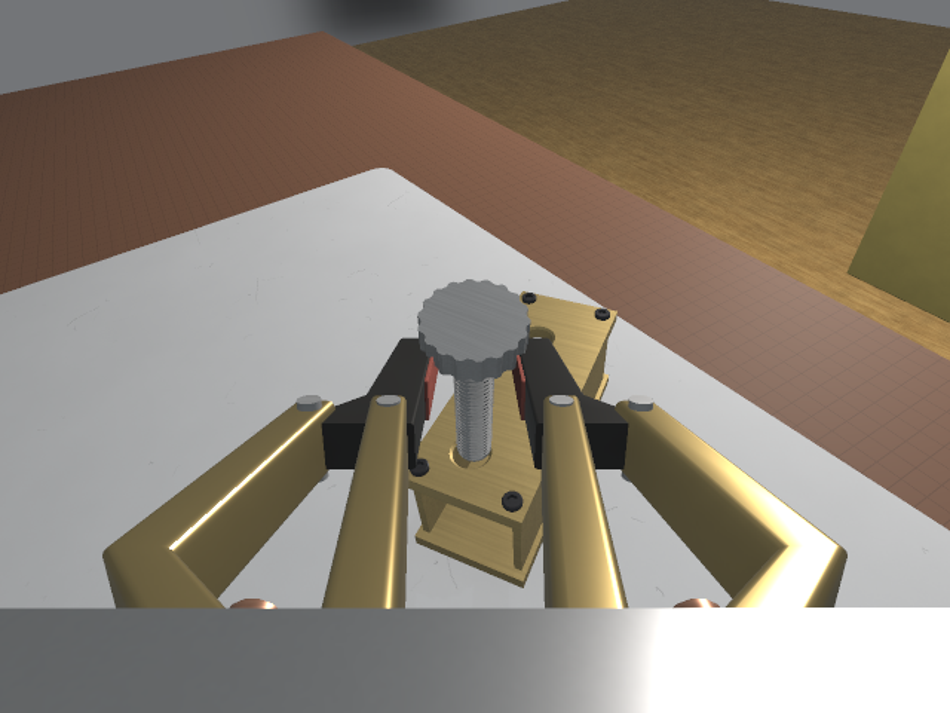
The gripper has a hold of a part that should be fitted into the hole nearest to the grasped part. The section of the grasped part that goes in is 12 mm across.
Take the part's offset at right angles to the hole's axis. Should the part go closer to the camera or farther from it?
Farther
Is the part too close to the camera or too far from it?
Too close
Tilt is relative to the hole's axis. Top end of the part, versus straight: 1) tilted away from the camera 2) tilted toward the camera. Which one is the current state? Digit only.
2
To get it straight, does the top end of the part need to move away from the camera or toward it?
Away
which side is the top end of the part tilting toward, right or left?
right
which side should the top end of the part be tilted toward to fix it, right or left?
left
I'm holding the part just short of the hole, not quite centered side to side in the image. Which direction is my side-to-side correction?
Leftward.
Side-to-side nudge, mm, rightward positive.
-1.4 mm
